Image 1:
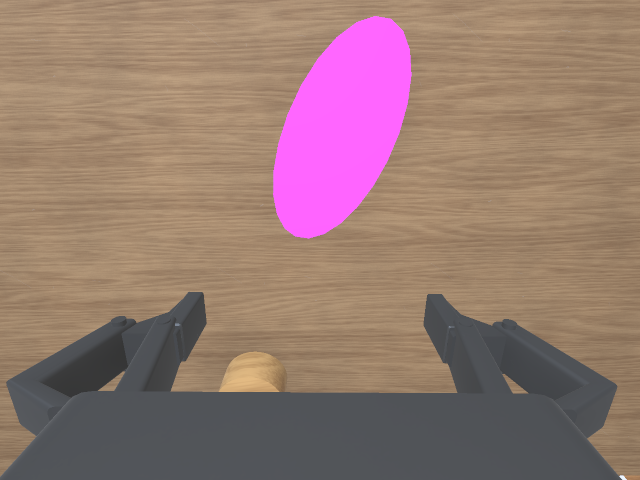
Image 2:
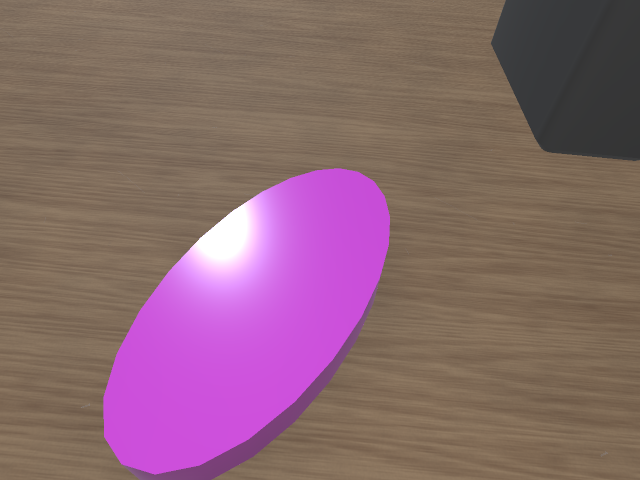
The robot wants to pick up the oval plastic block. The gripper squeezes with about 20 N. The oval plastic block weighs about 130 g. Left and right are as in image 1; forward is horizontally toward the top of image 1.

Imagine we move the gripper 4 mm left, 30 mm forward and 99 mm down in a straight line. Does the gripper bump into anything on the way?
No
